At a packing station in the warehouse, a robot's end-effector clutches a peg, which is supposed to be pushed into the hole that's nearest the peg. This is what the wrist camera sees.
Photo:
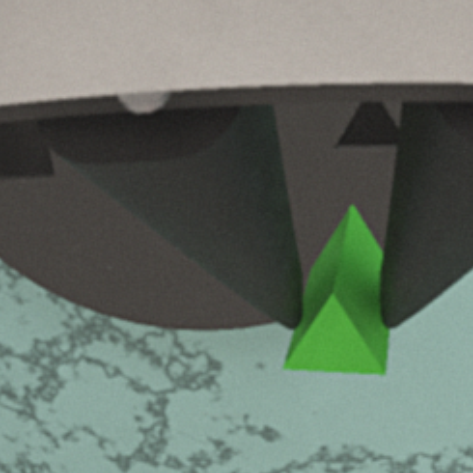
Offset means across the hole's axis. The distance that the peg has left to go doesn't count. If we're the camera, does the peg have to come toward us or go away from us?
toward us
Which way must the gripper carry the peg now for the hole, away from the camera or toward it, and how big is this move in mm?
Toward the camera, 12.5 mm.
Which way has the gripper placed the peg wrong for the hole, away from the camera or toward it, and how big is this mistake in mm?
Away from the camera, 12.5 mm.
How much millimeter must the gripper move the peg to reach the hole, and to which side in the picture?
8.4 mm to the right
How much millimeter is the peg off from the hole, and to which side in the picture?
8.4 mm to the left
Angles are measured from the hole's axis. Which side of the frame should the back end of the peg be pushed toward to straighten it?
Right
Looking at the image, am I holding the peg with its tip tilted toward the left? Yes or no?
No
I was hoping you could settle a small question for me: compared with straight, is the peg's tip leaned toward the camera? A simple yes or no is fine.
No
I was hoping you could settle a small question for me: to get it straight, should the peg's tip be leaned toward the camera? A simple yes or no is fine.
Yes
